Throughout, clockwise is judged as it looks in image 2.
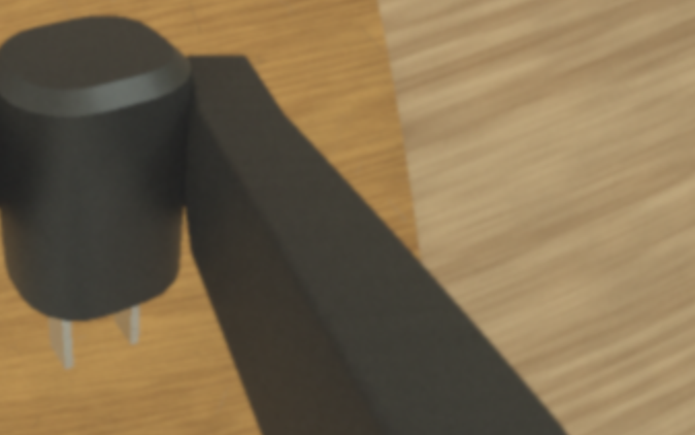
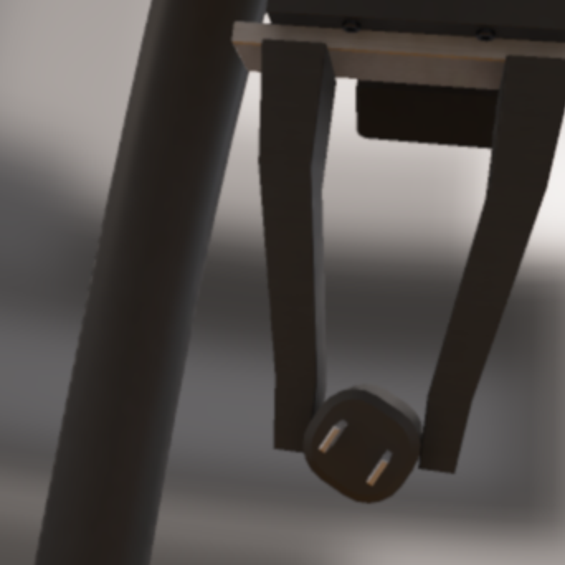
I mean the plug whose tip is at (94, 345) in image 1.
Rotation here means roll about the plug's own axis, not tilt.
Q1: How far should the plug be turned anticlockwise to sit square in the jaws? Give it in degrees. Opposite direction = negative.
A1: 27
